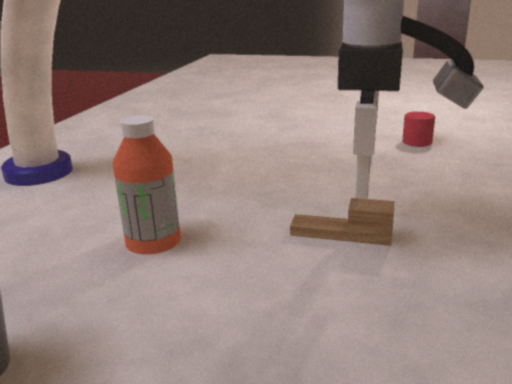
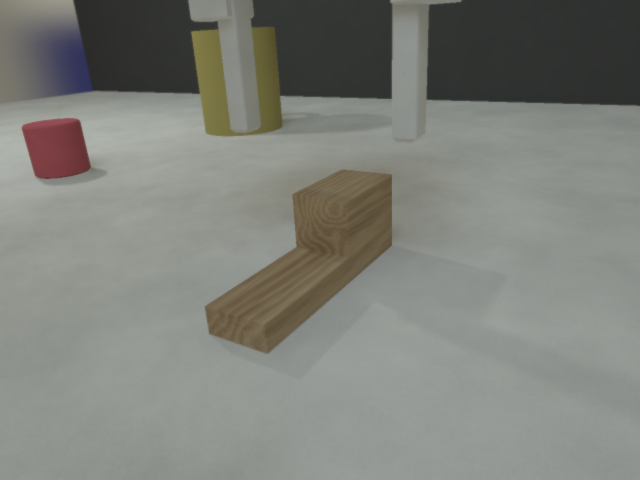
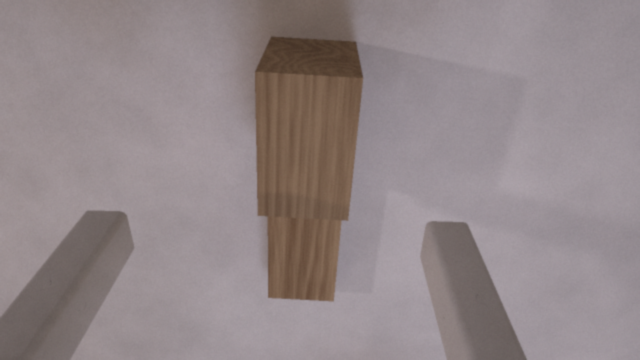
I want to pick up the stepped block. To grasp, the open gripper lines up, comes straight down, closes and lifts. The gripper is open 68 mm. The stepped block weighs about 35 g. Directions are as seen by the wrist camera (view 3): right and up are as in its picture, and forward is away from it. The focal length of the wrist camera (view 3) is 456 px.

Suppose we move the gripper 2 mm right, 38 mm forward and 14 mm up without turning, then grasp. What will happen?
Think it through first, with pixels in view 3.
Open fingertips: [189, 171] and [401, 178]
Their height above the table: 19 mm
Way in: clear.
The fingers overlap it by 17 mm from their tips.
Width at the pads: 26 mm
Once gripped, the pads press on it head-on.
Weight: about 35 g
Center of mass: [307, 163], 4 mm horizontally from the middle of where it's gripped
The pads can hold that.
Answer: It's held firmly, and lifts cleanly.
